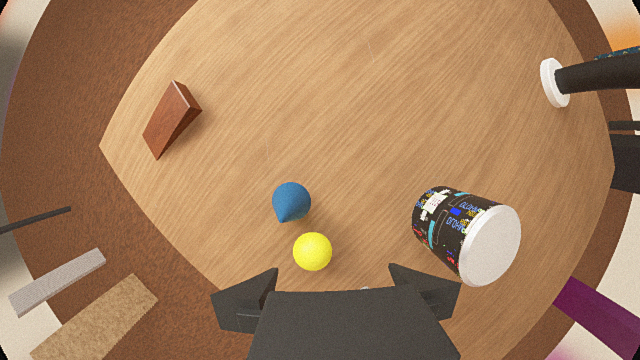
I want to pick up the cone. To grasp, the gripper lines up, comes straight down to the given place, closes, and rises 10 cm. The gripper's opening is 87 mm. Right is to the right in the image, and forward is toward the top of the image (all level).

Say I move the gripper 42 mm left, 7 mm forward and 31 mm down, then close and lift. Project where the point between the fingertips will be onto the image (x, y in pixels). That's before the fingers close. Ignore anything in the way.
(285, 244)

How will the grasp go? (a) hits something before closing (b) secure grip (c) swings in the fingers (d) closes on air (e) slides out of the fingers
d

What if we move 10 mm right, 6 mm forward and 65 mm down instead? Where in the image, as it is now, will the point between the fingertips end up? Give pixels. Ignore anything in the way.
(339, 233)
